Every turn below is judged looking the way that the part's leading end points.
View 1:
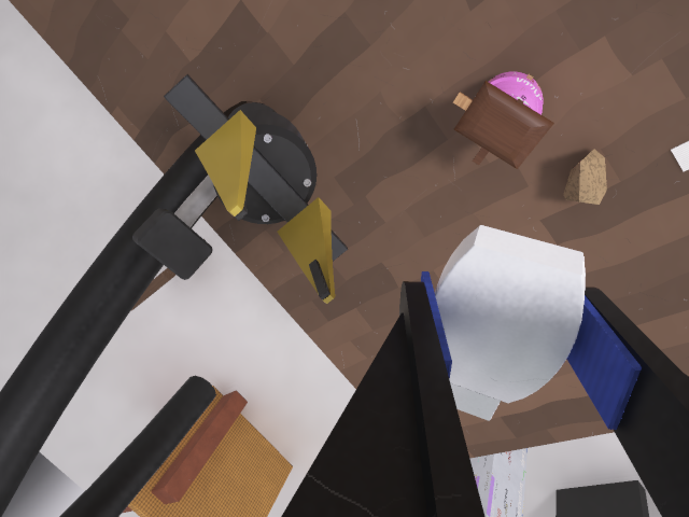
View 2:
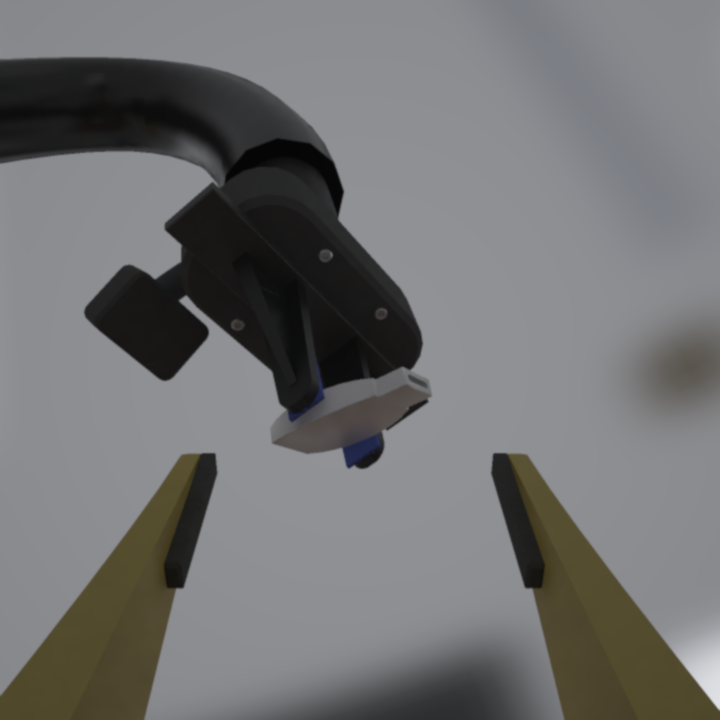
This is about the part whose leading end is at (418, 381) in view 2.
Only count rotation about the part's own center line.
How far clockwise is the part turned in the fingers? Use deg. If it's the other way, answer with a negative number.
20
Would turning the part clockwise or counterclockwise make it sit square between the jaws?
Counterclockwise
